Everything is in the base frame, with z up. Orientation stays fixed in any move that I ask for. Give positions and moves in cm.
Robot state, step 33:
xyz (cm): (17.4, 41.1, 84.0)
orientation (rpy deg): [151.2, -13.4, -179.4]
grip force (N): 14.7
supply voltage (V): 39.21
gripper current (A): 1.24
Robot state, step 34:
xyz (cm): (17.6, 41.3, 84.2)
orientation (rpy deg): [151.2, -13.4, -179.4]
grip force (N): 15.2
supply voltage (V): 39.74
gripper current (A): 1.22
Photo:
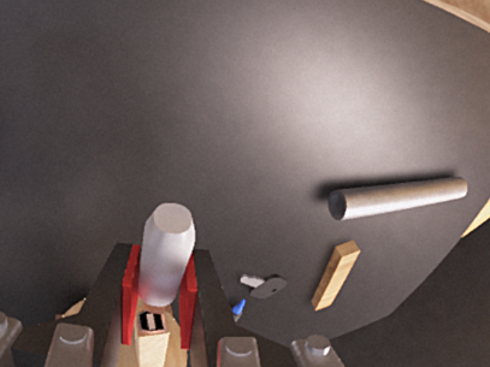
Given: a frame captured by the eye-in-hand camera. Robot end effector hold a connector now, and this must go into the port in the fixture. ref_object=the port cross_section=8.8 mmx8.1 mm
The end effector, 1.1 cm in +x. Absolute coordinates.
(18.7, 41.3, 84.2)
